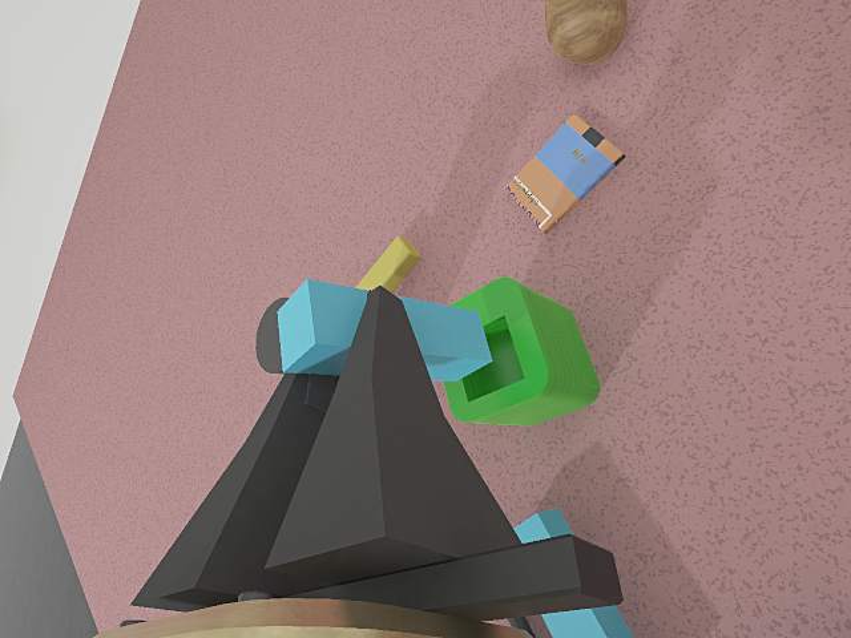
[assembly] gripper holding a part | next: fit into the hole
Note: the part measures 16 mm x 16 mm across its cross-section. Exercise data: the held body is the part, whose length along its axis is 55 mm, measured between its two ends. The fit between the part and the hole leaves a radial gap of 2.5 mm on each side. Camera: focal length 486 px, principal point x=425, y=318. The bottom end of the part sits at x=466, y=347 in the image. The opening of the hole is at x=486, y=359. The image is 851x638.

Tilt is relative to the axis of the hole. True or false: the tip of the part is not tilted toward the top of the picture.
False
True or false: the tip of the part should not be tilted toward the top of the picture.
True
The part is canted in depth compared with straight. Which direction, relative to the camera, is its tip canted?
Toward the camera
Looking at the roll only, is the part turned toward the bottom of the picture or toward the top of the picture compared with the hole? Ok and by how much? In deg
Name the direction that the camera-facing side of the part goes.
0.0 deg
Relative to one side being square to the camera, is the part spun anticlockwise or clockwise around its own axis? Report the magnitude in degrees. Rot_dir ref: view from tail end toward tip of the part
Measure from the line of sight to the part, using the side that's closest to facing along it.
Anticlockwise, 29.3 deg
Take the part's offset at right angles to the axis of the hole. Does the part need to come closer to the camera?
Yes.
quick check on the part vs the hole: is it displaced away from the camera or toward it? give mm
away from the camera, 1.1 mm
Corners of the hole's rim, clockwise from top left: x=452, y=342, x=504, y=315, x=524, y=378, x=468, y=402
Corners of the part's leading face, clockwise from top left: x=443, y=334, x=478, y=311, x=492, y=361, x=455, y=381
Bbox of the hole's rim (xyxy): [452, 315, 524, 402]
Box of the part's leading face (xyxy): [443, 311, 492, 381]
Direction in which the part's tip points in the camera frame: [0.76, 0.12, 0.64]
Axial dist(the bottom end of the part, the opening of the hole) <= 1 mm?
No
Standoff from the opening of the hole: 10.1 mm
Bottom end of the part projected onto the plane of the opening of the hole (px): x=484, y=351
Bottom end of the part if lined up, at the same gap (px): x=467, y=354
